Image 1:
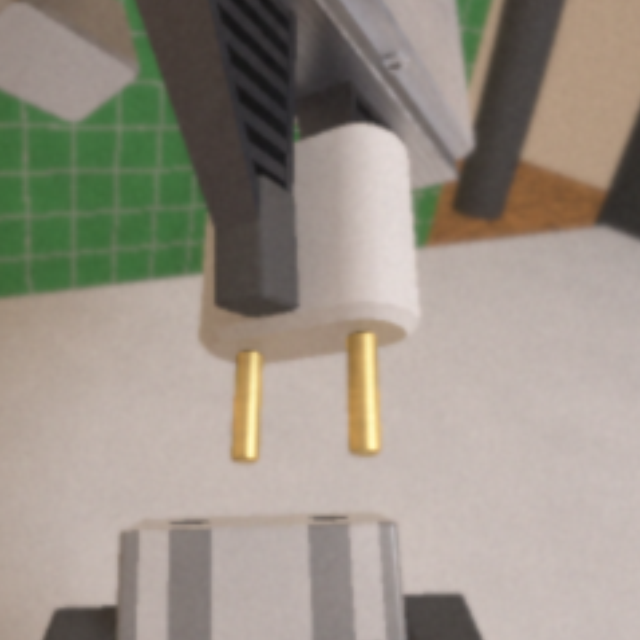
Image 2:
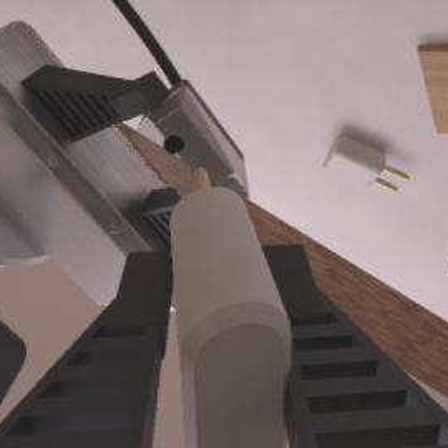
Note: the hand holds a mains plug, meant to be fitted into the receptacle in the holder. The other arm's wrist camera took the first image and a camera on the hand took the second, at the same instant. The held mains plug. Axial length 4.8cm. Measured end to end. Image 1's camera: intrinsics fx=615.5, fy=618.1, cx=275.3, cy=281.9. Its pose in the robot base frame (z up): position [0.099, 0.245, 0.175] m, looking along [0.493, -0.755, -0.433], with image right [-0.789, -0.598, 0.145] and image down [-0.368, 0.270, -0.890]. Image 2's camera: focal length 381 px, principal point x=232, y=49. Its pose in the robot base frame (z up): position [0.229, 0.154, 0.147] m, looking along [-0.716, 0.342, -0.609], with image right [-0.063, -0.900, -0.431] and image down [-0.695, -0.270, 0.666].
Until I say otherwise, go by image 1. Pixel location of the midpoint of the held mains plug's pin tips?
x=301, y=458

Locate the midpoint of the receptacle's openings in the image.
x=259, y=520

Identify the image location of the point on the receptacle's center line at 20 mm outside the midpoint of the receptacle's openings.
x=256, y=373

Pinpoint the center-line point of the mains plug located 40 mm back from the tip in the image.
x=303, y=207

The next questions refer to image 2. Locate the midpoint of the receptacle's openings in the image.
x=193, y=169

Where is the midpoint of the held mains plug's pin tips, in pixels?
x=199, y=206

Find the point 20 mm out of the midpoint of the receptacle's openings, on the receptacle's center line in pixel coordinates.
x=190, y=218

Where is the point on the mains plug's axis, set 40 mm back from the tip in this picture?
x=229, y=357

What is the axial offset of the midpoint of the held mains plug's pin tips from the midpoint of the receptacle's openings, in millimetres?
7.9 mm

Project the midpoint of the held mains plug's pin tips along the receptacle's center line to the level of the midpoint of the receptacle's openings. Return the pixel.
x=200, y=188

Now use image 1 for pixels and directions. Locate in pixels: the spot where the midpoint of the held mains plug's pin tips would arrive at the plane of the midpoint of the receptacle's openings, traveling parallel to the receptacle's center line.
x=304, y=520

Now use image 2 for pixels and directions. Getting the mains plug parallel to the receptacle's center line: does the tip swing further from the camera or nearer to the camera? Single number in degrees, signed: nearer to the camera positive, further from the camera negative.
2

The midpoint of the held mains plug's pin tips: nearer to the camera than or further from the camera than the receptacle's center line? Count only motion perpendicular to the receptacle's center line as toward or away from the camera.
Further

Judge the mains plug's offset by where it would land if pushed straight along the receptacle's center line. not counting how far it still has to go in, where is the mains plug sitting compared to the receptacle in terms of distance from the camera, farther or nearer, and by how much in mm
farther, 5.9 mm

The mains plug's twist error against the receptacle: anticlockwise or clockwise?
The twist error is clockwise.

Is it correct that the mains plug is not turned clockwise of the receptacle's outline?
No

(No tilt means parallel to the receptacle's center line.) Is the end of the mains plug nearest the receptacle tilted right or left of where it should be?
left

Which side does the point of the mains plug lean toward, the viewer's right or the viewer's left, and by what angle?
The viewer's left, 8°

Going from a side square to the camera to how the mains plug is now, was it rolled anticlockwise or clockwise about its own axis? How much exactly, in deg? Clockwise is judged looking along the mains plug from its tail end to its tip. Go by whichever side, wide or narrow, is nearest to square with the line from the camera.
Clockwise, 8°

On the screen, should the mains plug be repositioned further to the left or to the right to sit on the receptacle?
It should be repositioned further to the left.

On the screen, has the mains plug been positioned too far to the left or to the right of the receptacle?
It has been positioned too far to the right.

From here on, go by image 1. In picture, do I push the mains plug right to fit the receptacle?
No

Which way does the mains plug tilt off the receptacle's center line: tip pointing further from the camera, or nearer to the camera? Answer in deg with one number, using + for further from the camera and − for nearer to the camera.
-8

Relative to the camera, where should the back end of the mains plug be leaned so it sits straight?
Toward the camera
